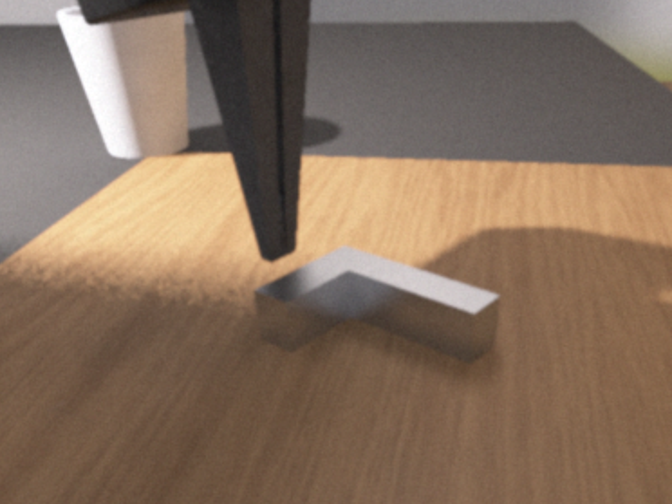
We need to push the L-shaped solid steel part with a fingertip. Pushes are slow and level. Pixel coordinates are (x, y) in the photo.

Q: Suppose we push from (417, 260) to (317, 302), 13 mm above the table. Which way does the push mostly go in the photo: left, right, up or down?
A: left

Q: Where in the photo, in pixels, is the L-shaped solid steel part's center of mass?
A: (373, 301)

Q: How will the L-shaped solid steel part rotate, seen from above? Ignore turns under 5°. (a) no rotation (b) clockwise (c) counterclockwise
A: c
